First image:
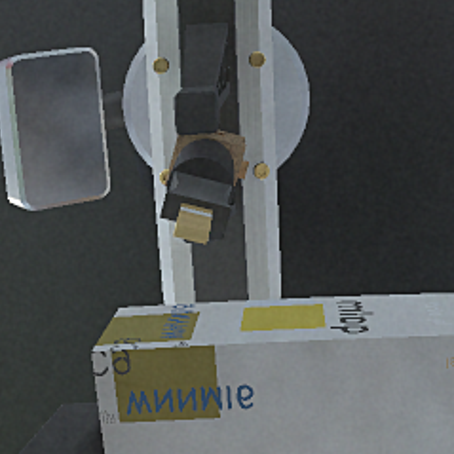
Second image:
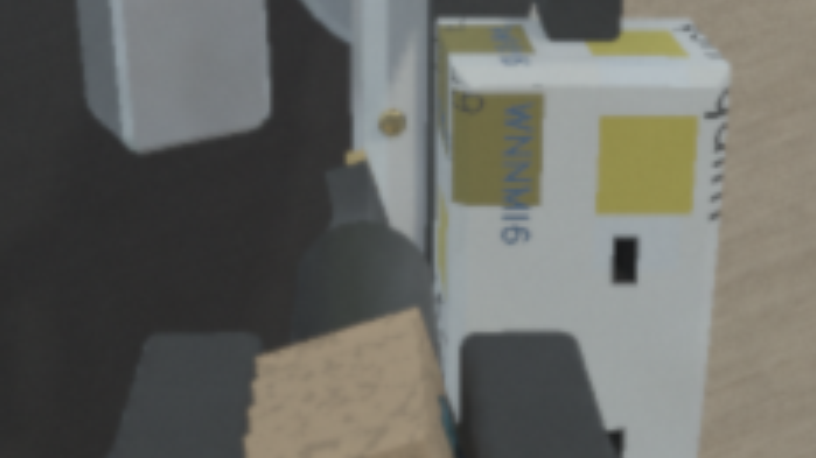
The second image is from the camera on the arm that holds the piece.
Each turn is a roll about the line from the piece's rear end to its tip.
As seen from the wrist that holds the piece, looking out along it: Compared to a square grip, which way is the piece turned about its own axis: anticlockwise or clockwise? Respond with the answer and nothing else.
Anticlockwise
